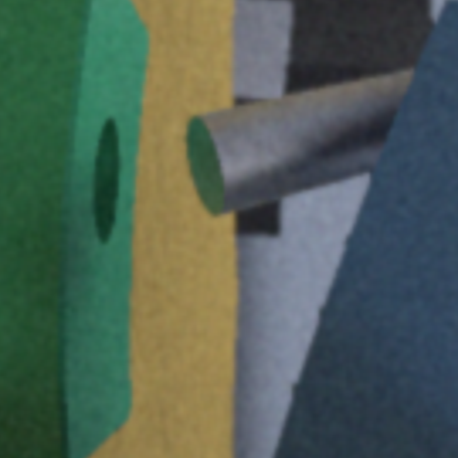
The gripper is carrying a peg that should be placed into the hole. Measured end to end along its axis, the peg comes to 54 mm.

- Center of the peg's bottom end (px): (204, 166)
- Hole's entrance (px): (107, 180)
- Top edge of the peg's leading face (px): (194, 115)
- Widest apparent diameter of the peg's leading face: 103 px
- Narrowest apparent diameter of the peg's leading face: 32 px
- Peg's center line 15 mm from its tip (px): (337, 133)
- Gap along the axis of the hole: 9.5 mm
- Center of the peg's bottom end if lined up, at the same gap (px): (203, 187)
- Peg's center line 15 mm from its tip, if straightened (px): (358, 176)
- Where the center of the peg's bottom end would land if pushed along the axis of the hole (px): (108, 159)
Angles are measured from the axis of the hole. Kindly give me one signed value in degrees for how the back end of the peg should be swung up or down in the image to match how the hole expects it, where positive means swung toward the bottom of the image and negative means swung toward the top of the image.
+16.8°
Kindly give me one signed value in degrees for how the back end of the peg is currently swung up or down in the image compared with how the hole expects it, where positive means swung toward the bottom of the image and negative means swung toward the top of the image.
-16.8°
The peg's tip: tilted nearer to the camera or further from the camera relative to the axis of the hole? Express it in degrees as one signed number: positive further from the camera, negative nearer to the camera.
-25.6
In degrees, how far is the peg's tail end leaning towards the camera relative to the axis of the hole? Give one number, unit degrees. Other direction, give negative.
-25.6
